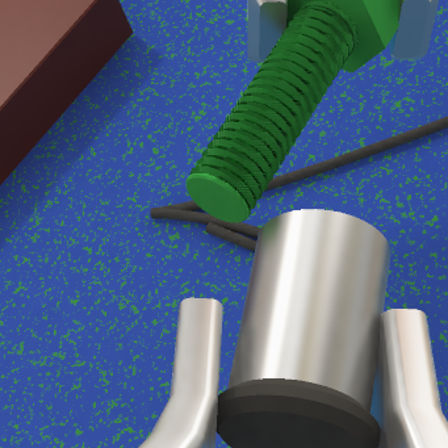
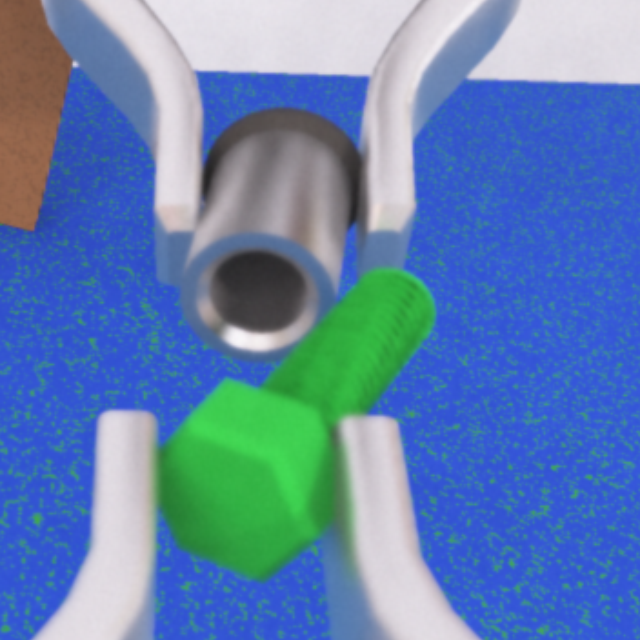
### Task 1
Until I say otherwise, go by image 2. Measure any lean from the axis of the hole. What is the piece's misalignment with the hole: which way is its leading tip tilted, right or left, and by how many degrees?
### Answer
Right, 19 degrees
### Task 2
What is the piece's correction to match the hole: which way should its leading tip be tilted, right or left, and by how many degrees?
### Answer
Left, 19 degrees
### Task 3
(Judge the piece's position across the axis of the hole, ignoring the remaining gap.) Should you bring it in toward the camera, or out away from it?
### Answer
Out away from it
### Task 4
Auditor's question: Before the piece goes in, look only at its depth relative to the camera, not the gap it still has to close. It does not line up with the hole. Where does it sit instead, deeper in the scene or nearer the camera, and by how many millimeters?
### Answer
Nearer the camera, 4 mm
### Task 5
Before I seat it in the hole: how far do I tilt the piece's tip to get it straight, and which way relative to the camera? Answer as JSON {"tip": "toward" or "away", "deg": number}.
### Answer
{"tip": "toward", "deg": 4}
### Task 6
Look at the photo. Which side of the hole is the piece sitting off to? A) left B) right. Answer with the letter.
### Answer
B
